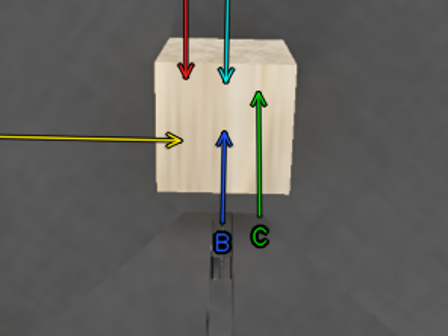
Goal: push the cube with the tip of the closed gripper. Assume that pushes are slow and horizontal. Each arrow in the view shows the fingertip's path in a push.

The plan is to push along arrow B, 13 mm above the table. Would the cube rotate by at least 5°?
No
